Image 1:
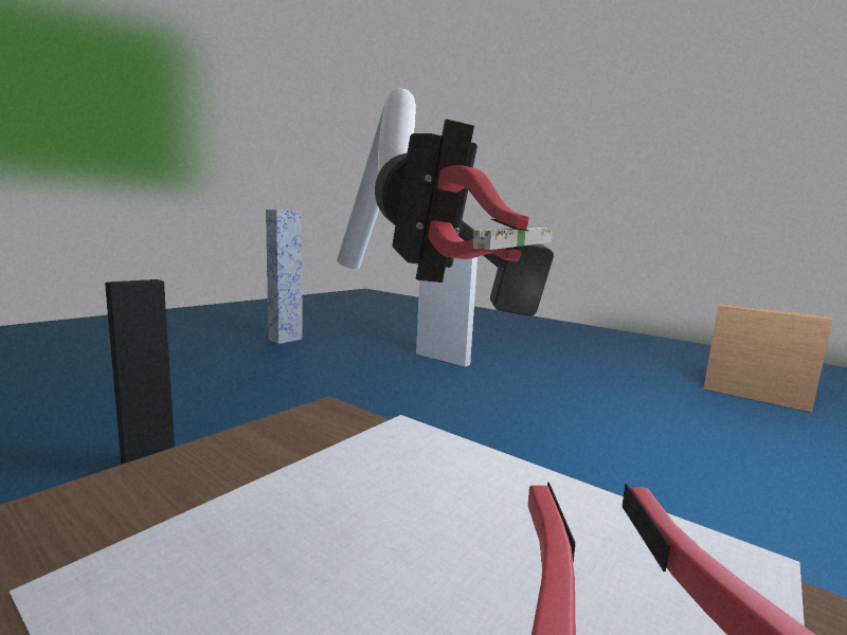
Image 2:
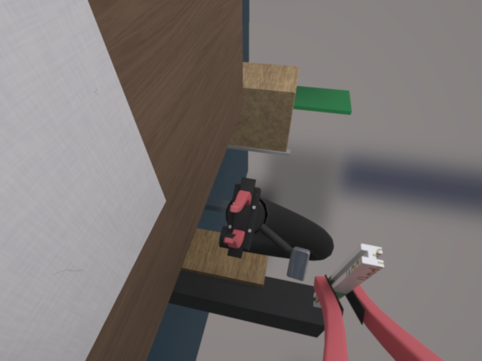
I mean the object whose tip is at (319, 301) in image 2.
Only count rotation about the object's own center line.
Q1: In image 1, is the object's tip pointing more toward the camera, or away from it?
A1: toward
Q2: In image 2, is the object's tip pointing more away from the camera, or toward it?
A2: away
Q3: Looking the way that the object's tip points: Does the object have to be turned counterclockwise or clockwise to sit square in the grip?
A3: counterclockwise
